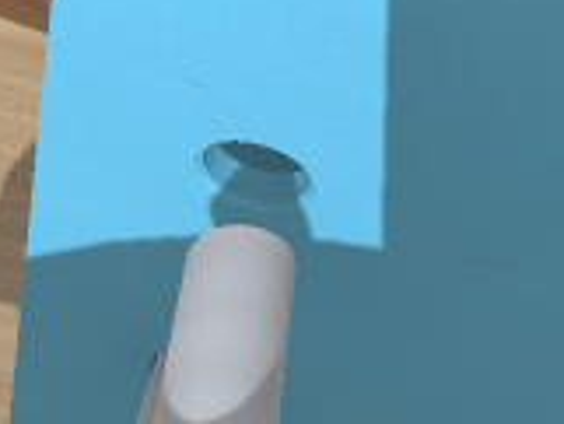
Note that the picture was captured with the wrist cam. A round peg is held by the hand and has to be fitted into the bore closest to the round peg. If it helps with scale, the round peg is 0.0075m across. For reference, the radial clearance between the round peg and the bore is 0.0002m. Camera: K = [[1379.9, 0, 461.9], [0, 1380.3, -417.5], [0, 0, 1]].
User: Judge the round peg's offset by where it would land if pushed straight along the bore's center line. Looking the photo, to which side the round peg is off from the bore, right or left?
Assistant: Right
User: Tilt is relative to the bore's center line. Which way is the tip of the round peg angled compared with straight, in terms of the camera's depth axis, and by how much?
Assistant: Away from the camera, 13.5°
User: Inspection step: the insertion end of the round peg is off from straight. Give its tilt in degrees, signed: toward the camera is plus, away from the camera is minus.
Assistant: -13.5°
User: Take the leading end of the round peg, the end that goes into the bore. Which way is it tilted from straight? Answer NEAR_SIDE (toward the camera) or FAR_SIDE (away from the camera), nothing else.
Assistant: FAR_SIDE
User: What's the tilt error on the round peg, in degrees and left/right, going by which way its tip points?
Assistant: 6.9° left
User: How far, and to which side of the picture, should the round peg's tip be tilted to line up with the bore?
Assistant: 6.9° to the right
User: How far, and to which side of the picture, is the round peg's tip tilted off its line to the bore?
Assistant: 6.9° to the left
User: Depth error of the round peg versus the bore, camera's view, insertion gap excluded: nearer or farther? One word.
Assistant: farther
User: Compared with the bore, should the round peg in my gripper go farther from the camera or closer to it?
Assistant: It should go closer to the camera.
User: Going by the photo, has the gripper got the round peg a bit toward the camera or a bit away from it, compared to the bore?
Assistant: A bit away from the camera, 0.8 mm.
